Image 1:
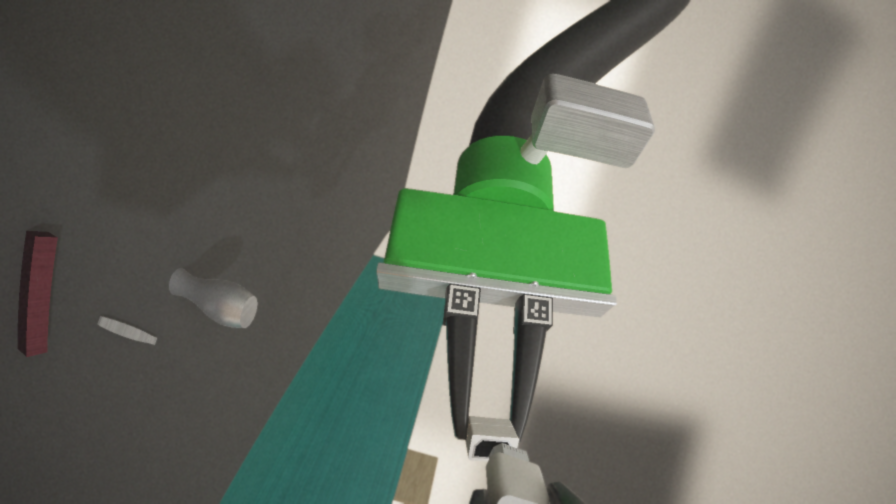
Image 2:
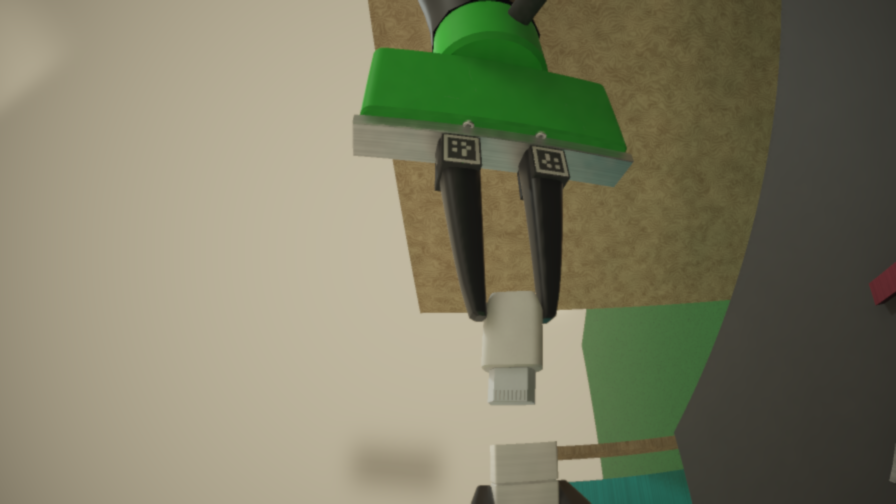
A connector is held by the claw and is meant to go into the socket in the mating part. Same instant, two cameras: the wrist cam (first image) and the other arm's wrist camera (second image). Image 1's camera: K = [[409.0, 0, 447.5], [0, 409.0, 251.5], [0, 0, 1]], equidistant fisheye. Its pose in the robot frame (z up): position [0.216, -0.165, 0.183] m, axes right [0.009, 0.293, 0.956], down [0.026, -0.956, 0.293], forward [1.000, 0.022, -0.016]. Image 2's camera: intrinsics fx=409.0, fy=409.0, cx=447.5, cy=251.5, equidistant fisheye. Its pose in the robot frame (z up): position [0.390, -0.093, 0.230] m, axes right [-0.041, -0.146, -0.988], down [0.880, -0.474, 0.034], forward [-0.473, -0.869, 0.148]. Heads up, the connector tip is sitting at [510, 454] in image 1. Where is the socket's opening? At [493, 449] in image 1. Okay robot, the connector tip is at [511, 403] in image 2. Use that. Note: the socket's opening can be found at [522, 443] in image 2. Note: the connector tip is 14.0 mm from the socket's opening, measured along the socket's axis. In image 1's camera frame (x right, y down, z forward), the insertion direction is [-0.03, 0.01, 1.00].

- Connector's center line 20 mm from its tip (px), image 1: [514, 479]
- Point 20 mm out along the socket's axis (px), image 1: [500, 470]
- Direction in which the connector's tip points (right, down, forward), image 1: [0.05, 0.00, 1.00]
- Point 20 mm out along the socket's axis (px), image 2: [520, 388]
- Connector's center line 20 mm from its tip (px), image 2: [512, 348]
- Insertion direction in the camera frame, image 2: [0.00, 0.88, -0.48]
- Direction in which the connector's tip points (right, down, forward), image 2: [-0.08, 0.86, -0.50]
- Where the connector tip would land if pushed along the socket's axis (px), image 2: [512, 444]
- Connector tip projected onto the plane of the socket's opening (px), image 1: [504, 440]
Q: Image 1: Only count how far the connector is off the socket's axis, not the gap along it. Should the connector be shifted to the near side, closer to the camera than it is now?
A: No
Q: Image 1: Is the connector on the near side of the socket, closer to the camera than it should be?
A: Yes
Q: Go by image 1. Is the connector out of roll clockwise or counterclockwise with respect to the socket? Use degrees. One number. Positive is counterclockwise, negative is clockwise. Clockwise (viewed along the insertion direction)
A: -15
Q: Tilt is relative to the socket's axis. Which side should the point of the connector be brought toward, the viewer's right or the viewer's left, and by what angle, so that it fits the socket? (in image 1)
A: The viewer's left, 5°
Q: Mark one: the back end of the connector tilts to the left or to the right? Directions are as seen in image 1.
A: left
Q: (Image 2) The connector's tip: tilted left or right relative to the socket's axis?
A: Left
